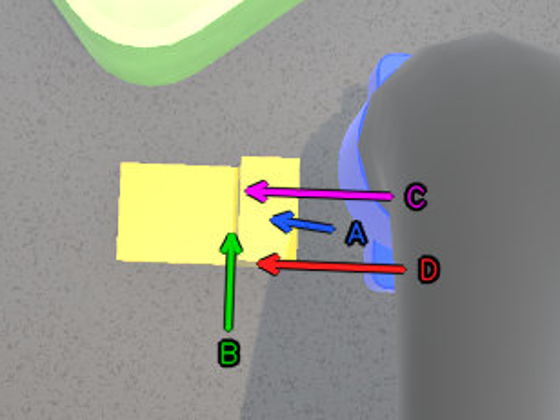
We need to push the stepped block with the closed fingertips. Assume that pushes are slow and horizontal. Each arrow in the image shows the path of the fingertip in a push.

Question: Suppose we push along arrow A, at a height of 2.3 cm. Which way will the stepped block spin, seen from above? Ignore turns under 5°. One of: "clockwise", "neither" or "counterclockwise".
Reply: neither

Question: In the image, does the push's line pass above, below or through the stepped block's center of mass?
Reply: Through it

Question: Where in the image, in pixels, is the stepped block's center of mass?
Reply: (233, 214)

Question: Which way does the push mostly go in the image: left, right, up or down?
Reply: left

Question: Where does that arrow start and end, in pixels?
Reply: From (331, 229) to (274, 219)
